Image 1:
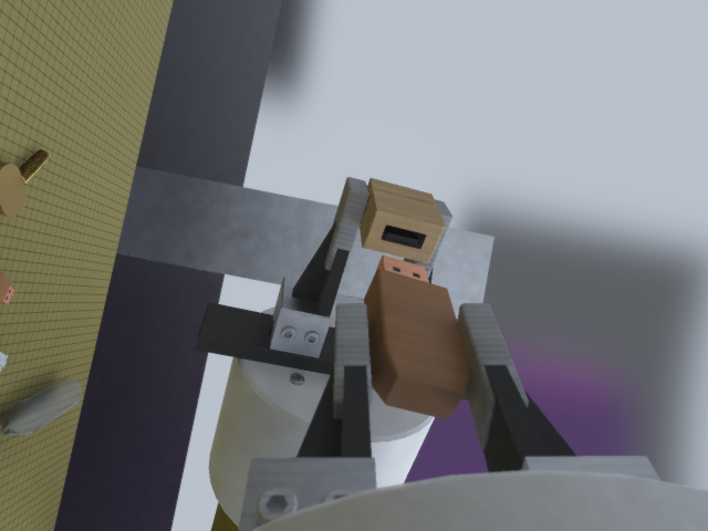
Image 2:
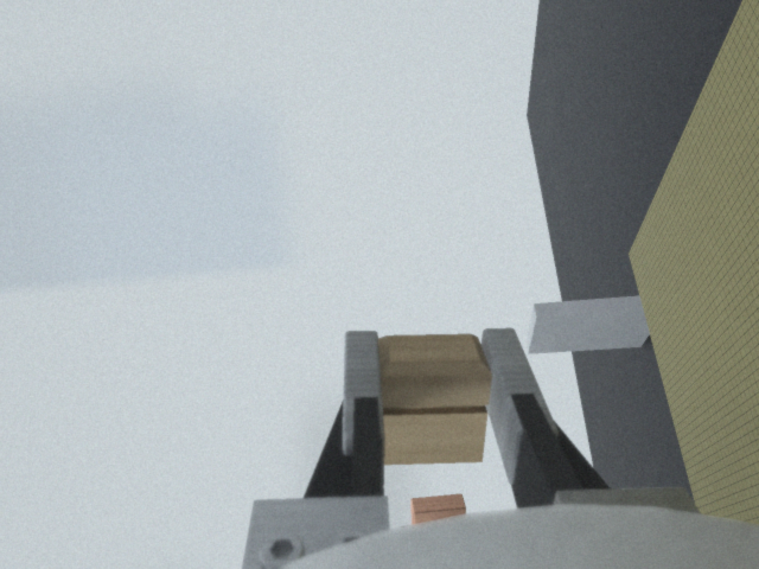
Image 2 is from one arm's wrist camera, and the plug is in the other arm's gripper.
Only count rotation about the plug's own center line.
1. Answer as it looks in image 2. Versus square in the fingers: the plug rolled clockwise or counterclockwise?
Counterclockwise
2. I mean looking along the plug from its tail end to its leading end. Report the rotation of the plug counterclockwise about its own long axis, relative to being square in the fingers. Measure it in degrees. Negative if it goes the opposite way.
-18.9
